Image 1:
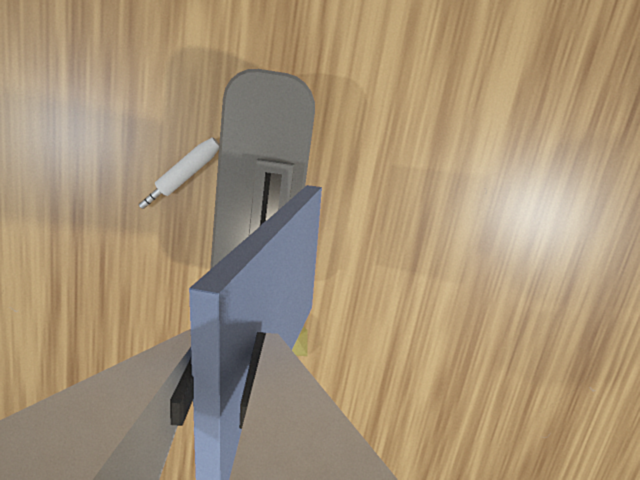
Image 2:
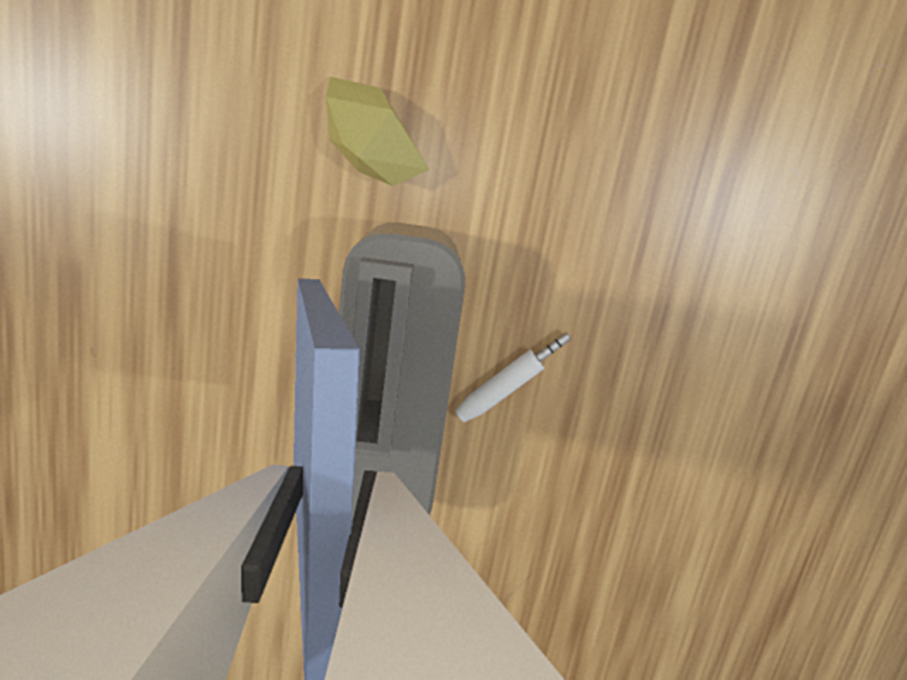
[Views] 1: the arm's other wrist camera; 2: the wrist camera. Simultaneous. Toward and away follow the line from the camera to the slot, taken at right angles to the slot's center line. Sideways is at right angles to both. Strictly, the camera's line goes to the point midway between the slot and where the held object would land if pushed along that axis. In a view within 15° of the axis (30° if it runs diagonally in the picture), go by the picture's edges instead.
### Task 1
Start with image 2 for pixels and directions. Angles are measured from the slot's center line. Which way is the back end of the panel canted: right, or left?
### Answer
It's canted right.
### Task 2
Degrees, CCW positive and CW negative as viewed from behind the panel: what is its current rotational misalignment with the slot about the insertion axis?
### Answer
3°
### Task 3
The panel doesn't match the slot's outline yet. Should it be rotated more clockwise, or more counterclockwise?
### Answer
It should be rotated more clockwise.
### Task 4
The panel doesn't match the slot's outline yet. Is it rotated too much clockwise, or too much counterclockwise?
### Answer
It's rotated too much counterclockwise.
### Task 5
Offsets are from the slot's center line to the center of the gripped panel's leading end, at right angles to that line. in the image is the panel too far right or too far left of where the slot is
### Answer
too far left
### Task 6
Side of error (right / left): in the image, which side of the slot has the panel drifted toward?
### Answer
Left
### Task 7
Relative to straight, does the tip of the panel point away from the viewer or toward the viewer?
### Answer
away
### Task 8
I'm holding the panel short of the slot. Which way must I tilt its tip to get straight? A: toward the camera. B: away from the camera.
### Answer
A
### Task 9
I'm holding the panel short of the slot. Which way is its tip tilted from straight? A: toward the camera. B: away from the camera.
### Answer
B
